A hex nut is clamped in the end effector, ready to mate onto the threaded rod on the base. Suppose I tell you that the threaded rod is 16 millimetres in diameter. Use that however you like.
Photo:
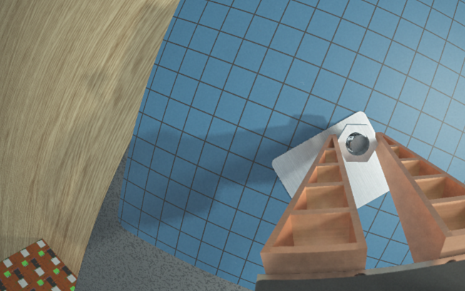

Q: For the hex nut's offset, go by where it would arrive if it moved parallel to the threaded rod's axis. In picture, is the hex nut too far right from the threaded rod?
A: No
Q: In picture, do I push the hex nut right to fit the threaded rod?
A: Yes
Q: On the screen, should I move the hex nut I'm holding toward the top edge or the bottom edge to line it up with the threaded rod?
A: bottom
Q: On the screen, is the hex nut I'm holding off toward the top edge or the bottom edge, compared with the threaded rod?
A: top
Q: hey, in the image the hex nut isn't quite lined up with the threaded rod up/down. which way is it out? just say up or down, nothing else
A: up
